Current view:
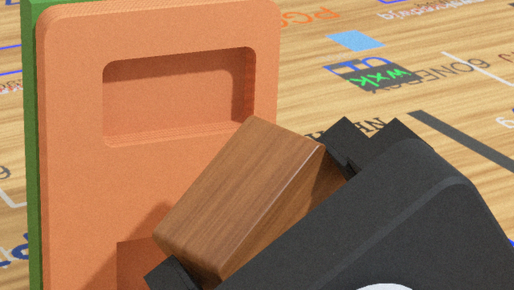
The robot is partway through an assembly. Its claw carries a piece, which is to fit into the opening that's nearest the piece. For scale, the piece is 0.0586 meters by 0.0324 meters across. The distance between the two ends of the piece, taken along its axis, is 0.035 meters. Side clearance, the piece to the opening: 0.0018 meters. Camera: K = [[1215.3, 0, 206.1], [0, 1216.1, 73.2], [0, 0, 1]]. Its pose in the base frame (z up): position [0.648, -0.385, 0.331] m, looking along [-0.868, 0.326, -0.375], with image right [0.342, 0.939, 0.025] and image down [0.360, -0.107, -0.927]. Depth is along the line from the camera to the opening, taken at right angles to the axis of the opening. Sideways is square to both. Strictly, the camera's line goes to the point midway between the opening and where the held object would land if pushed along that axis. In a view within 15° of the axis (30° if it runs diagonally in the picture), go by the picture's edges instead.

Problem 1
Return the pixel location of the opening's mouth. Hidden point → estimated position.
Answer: (180, 96)
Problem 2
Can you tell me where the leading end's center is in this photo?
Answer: (220, 198)
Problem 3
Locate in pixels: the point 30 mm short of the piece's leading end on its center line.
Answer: (278, 227)
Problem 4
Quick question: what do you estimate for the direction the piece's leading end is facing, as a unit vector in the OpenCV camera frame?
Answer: [-0.65, -0.26, 0.71]
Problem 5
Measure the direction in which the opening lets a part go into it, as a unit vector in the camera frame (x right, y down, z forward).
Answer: [-0.34, -0.36, 0.87]
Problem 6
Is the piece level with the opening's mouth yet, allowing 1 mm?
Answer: No
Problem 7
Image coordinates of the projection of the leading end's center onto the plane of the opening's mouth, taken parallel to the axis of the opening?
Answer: (181, 147)
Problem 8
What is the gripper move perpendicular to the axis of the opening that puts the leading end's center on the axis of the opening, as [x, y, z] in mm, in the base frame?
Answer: [0.0, -0.6, 21.8]
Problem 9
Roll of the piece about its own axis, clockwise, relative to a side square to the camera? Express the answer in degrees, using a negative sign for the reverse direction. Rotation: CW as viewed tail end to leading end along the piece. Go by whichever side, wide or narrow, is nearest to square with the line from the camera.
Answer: 19
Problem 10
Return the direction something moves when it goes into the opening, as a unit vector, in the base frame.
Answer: [-1.00, 0.00, 0.00]
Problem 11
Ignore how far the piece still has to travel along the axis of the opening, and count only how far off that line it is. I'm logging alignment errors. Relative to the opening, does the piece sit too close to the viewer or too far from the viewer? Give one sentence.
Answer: It sits too far from the viewer.
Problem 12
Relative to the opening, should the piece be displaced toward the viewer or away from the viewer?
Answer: Toward the viewer
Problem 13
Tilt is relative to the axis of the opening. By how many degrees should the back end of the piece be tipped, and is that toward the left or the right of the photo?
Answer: 18°, toward the left.
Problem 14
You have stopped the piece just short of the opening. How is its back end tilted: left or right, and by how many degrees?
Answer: Right, 18°
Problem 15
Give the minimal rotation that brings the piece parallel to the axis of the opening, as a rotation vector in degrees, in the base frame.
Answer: [0, 2, -21]
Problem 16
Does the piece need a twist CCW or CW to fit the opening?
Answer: It needs a 35° twist CW.
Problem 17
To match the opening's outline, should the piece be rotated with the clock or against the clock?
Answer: with
